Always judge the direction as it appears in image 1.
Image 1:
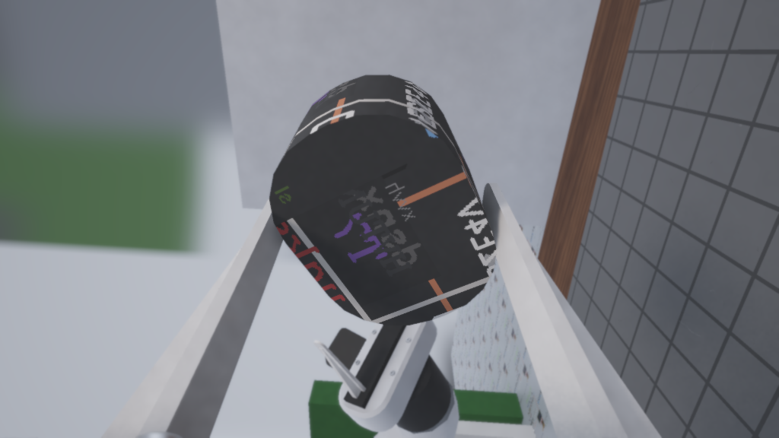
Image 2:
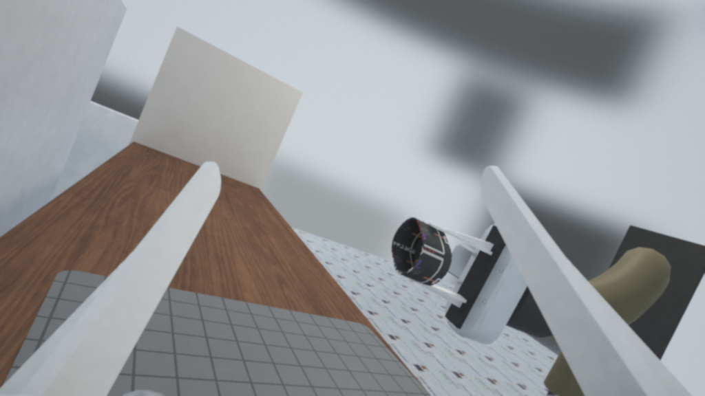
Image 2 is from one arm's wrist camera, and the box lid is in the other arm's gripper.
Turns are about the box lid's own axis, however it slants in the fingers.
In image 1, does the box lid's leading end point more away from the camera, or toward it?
Away
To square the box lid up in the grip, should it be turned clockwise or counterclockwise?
Clockwise
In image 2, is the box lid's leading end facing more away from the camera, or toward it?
Toward
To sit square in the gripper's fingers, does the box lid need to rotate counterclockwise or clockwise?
Clockwise
